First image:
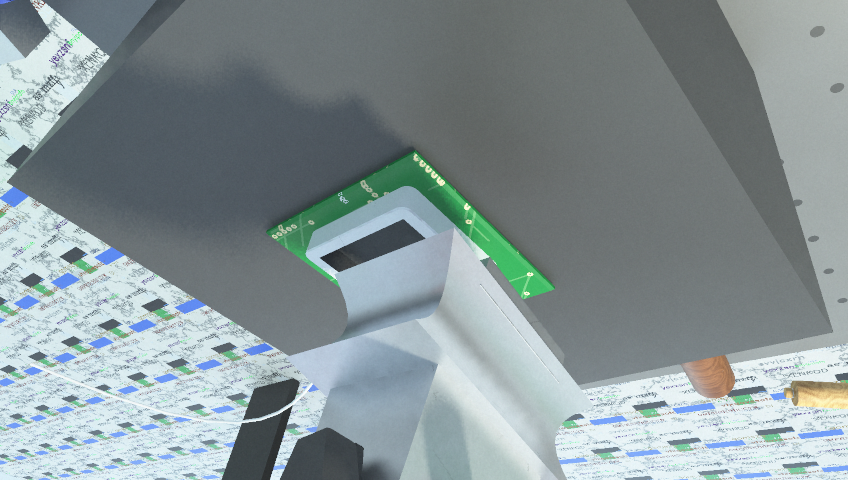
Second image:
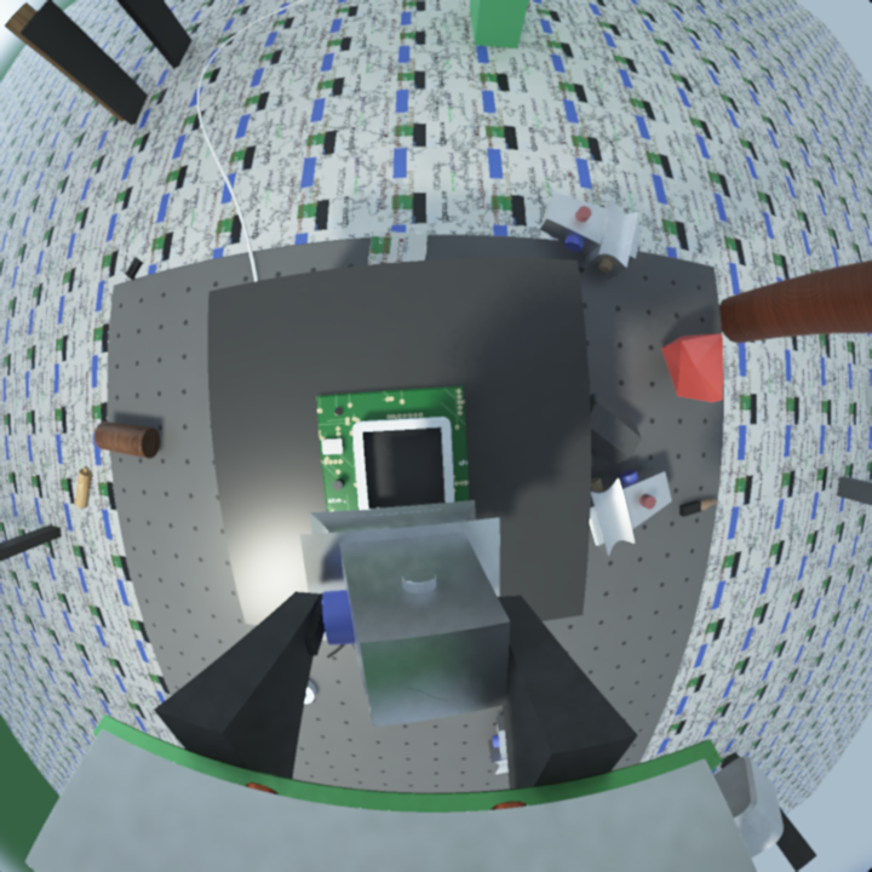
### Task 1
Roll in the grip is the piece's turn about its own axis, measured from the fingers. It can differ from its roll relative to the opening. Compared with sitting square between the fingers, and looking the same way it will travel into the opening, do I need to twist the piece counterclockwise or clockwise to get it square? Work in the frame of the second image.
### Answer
clockwise
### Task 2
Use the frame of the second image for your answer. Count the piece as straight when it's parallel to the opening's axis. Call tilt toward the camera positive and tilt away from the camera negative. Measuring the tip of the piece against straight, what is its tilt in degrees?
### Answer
-5.6°
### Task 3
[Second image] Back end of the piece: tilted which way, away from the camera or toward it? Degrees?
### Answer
Toward the camera, 5.6°
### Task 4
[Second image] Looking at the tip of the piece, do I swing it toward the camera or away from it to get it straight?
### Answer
Toward
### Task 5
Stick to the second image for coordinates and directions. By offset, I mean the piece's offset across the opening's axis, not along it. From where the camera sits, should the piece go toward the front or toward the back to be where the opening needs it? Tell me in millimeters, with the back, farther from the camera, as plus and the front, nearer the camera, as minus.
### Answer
-25 mm
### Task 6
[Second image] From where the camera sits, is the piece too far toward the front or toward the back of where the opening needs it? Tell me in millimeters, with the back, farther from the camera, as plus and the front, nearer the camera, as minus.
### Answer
+25 mm
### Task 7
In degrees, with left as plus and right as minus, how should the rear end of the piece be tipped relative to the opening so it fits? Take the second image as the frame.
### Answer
+10.5°
